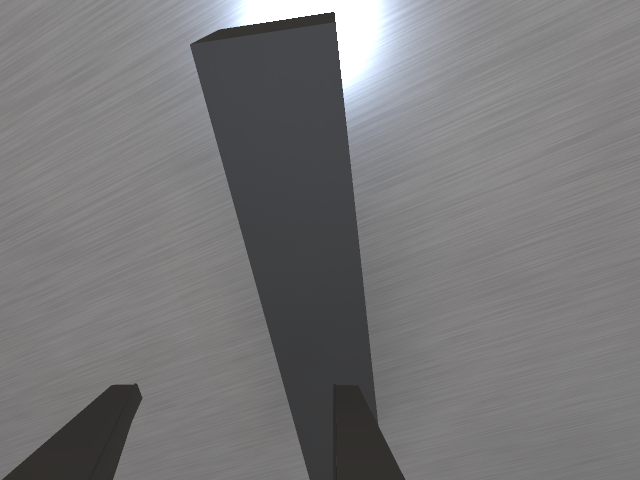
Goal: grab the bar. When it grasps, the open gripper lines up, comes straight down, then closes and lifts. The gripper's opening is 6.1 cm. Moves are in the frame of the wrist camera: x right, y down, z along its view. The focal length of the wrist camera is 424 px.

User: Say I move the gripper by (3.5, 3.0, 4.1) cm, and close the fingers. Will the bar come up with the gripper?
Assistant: No.

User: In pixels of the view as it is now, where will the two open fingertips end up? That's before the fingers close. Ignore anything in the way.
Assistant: (267, 427) and (416, 428)

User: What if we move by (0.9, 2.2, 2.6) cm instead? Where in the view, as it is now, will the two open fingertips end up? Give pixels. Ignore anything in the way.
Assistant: (192, 424) and (354, 425)

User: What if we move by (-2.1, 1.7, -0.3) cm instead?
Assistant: (69, 448) and (265, 450)
